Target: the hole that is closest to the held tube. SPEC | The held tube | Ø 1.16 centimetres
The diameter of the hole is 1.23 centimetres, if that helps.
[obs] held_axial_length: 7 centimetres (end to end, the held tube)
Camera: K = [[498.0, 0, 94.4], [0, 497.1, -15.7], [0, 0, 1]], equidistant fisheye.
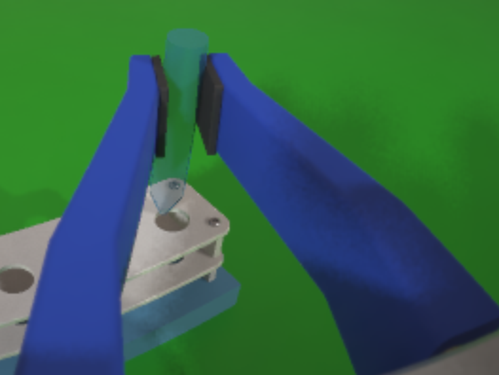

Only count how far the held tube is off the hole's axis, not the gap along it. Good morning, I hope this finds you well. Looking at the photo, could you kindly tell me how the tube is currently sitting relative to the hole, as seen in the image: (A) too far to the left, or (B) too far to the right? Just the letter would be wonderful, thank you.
A
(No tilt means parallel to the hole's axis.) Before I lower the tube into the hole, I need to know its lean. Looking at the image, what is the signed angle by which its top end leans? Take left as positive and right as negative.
-3°
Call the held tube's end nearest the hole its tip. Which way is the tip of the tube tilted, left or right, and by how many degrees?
Left, 3 degrees
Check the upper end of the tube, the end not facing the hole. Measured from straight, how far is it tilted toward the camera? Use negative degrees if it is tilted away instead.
5°
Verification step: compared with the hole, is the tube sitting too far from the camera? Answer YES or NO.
YES
